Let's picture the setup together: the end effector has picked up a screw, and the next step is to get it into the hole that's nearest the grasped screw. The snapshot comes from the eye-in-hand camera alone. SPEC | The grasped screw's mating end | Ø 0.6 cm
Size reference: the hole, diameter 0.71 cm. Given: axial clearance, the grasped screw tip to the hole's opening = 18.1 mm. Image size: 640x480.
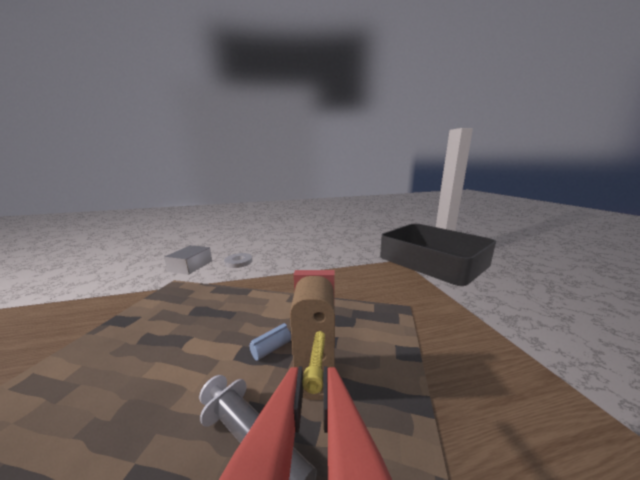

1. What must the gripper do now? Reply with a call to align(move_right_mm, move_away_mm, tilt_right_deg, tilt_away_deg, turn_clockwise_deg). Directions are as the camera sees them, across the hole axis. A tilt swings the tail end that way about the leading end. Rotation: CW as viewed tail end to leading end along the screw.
align(-1.1, 1.2, 4, 8, 0)

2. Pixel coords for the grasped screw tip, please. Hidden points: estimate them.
(320, 335)

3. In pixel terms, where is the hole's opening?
(319, 317)

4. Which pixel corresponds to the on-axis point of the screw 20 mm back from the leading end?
(316, 360)

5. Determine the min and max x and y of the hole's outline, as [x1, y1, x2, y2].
[313, 312, 324, 321]

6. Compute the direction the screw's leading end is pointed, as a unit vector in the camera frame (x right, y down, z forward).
[0.09, -0.19, 0.98]

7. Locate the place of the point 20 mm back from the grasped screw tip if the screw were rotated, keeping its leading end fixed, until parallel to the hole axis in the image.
(319, 364)

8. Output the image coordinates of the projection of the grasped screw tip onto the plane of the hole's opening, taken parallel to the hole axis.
(320, 315)

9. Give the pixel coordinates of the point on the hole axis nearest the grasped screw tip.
(318, 337)
